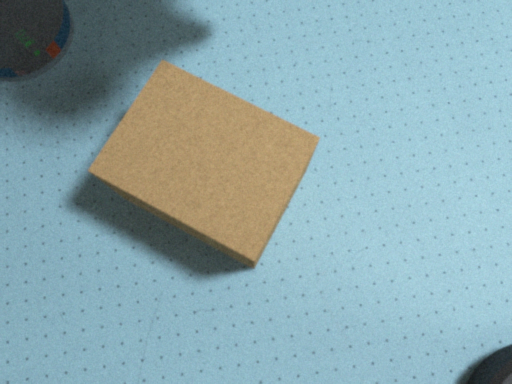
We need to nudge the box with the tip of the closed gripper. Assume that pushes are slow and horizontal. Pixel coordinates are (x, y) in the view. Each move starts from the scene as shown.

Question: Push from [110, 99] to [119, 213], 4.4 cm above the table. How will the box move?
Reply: It slides, and turns counterclockwise by about 30° (seen from above).

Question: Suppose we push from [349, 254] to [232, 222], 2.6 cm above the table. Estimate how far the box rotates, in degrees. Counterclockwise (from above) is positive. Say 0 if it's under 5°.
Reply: -12

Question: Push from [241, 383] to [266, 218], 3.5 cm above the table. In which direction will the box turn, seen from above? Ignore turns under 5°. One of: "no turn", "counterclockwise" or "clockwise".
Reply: counterclockwise

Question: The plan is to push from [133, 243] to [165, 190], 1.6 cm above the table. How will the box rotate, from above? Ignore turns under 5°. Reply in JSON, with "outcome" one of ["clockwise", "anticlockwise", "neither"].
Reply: {"outcome": "clockwise"}

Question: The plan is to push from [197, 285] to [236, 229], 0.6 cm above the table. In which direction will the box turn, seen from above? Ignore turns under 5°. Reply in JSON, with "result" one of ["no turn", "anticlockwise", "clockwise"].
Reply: {"result": "anticlockwise"}

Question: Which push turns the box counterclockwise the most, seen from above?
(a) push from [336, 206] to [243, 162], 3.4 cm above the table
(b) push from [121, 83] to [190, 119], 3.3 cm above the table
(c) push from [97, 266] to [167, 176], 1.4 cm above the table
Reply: (a)
